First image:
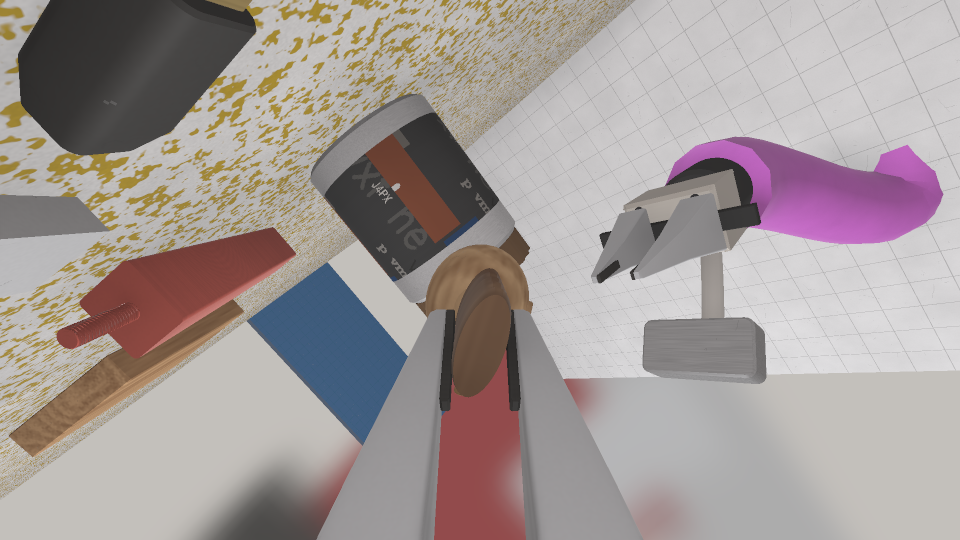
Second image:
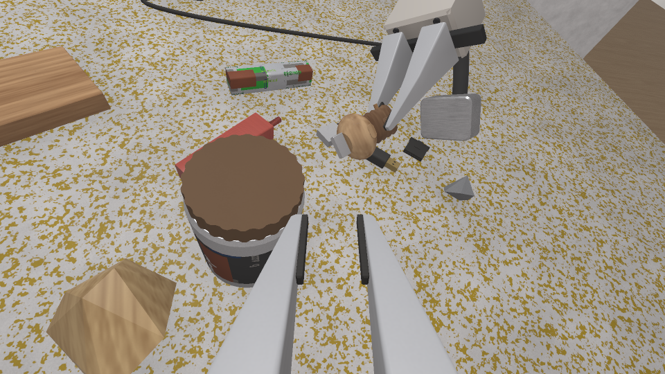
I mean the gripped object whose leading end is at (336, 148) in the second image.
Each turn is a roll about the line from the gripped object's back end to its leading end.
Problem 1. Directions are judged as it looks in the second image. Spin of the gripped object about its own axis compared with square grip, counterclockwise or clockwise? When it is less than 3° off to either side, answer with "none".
counterclockwise
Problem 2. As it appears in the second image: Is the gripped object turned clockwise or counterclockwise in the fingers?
counterclockwise
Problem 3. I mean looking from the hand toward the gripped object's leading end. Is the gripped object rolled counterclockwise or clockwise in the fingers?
clockwise
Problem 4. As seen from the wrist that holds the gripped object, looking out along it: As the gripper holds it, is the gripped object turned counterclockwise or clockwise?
clockwise
